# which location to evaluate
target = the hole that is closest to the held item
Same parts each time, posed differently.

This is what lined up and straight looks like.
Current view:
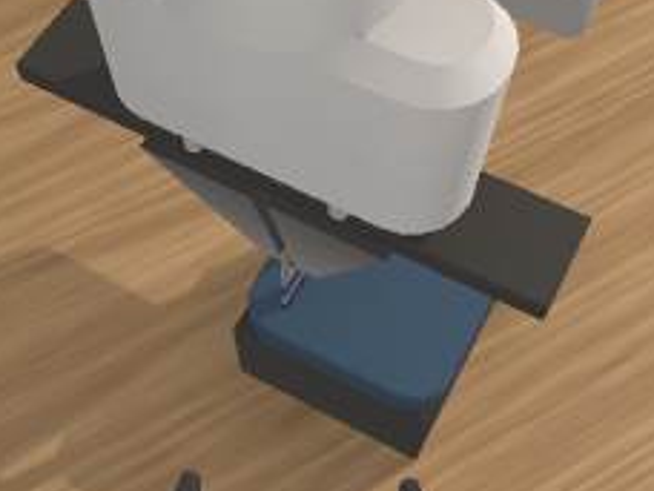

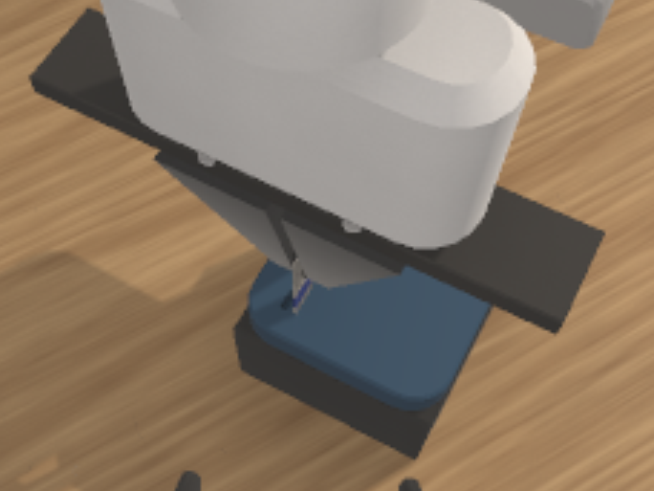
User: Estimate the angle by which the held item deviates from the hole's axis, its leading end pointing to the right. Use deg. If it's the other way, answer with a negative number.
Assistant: 0
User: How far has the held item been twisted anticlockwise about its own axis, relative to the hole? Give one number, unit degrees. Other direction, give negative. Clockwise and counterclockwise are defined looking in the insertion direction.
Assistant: 0
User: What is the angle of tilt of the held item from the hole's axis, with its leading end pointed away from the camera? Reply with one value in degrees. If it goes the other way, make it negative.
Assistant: 0
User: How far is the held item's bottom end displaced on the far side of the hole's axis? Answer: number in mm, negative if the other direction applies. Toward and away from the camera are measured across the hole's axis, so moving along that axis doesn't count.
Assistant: -2.2
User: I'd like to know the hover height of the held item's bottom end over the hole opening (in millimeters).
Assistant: 0.1

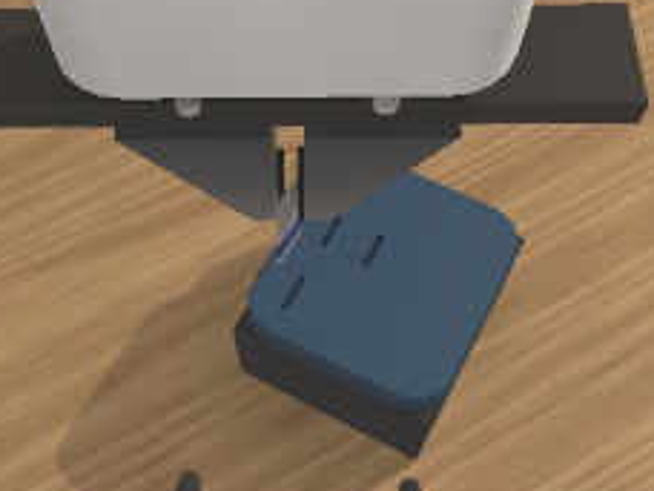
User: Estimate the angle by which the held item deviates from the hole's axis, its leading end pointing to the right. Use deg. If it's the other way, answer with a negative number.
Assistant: -1
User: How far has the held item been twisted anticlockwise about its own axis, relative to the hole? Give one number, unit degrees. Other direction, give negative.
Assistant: 0
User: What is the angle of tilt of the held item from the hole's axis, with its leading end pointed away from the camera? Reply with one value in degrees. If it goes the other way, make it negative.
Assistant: 2
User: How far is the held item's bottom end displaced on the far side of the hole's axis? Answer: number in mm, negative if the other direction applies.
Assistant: -2.3
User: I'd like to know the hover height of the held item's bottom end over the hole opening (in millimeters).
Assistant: 29.5
